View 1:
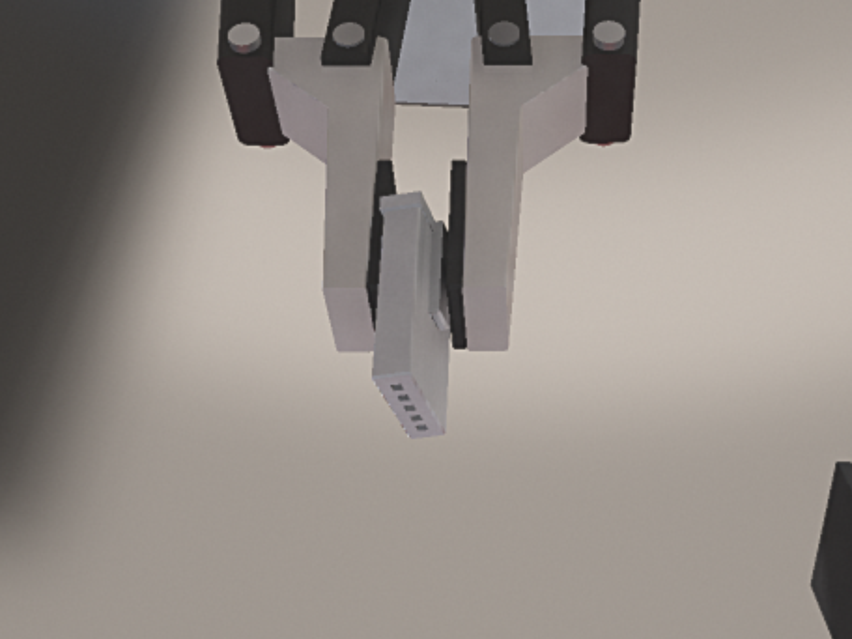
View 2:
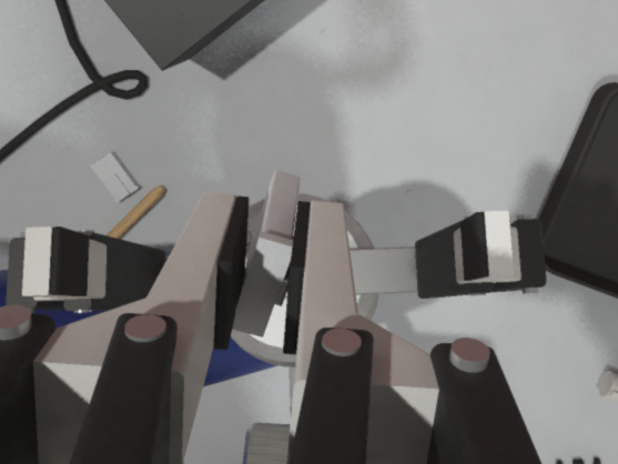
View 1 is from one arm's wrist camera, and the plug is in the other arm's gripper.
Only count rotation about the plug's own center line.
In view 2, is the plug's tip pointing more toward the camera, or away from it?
Away
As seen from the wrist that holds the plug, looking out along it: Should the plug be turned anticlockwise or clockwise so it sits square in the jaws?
Anticlockwise
